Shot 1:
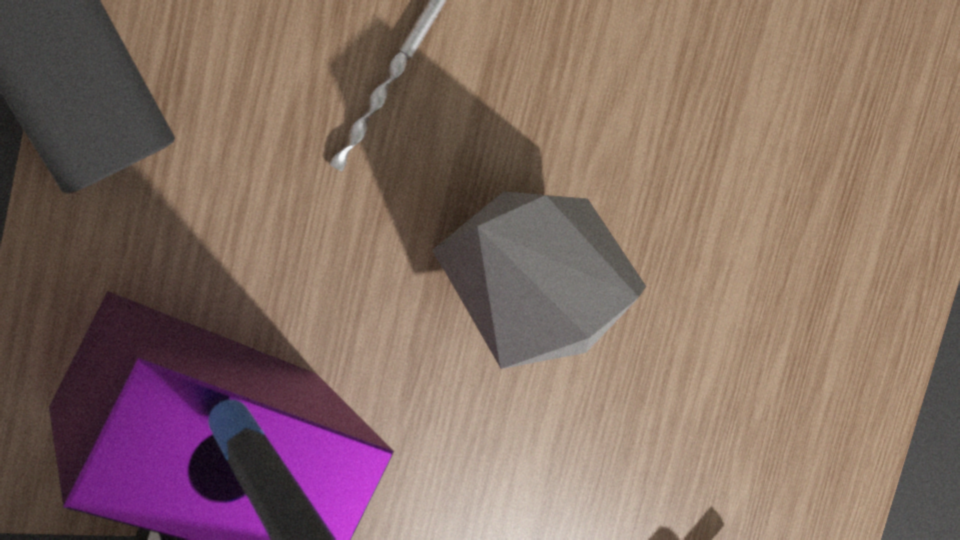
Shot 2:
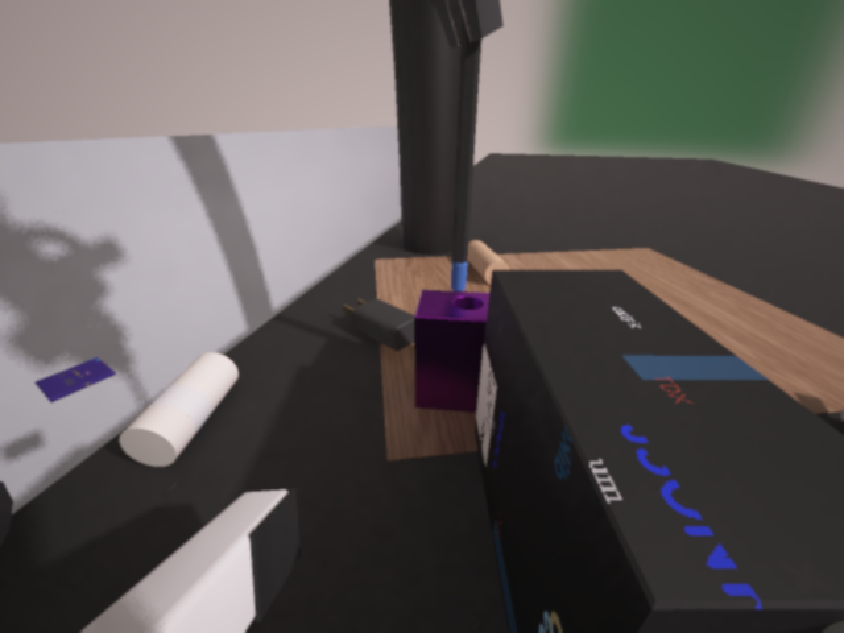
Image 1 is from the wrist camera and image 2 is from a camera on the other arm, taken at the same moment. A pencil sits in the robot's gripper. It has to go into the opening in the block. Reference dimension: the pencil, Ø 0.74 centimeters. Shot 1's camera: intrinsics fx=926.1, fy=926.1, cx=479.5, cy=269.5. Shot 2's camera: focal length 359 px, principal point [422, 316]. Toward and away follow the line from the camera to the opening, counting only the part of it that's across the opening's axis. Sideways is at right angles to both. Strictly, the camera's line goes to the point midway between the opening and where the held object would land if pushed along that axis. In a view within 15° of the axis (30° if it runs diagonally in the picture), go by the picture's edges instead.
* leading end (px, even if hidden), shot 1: [228, 417]
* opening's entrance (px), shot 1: [228, 466]
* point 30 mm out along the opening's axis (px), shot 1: [268, 539]
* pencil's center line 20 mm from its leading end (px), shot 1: [253, 459]
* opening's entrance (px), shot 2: [468, 302]
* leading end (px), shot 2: [458, 289]
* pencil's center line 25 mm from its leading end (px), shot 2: [460, 240]
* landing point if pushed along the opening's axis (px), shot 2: [457, 294]
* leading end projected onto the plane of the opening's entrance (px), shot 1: [225, 412]

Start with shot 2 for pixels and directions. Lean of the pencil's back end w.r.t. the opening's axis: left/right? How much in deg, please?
0 deg

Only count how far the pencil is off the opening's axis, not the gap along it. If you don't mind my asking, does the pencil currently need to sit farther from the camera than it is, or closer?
closer

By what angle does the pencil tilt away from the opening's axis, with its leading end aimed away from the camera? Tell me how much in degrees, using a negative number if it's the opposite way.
0
